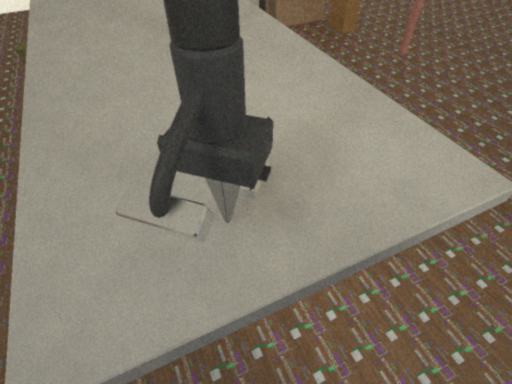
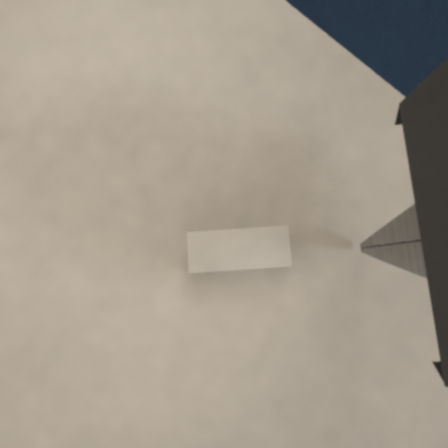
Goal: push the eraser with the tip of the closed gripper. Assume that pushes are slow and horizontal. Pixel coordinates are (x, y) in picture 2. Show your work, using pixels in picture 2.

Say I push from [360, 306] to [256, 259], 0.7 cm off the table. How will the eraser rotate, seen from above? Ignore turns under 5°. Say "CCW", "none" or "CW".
Center of mass: [238, 249]
Looking along the push, its line passes 0.1 cm left of the center of mass.
The fingertip meets that side 61° from head-on, so it slides along it, and the force ends up right of the center of mass.
That turns it counterclockwise.
Answer: CCW
